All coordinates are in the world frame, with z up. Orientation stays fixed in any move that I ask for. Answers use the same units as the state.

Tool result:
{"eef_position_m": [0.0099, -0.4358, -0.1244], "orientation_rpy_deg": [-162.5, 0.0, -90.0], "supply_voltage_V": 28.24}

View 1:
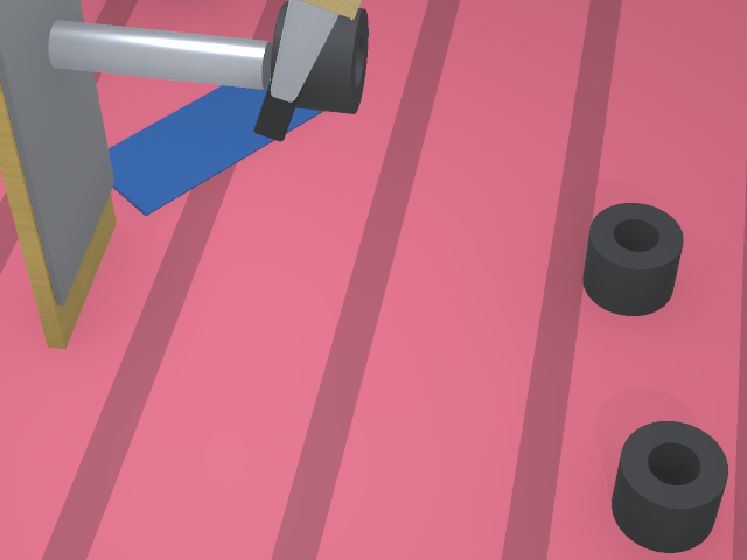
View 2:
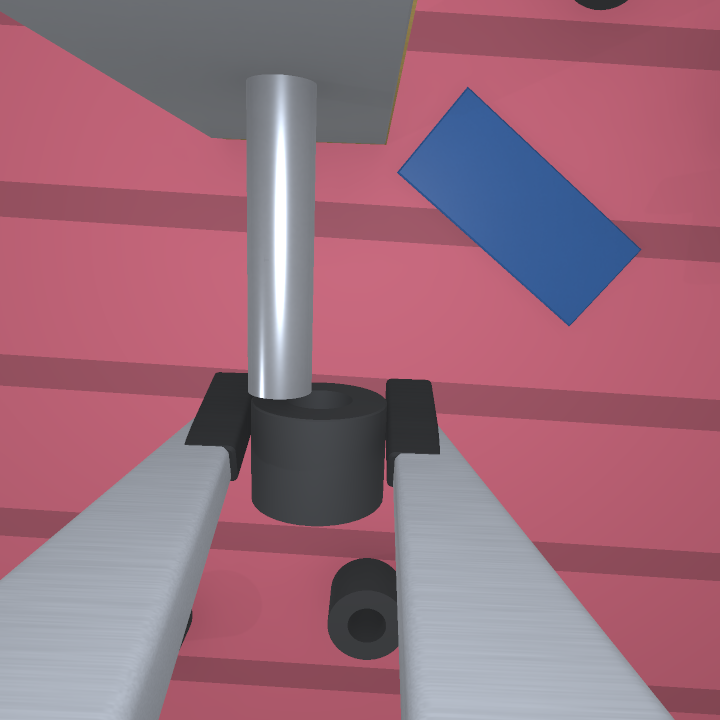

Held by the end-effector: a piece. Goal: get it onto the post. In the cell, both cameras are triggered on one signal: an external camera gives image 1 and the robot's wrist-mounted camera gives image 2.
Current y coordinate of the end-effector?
-0.4358 m
